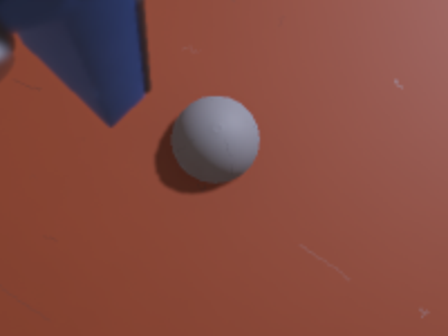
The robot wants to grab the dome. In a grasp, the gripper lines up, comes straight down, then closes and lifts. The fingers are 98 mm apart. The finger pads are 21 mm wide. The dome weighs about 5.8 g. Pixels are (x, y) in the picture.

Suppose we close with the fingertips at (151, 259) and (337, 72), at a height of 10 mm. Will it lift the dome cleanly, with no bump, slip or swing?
No.
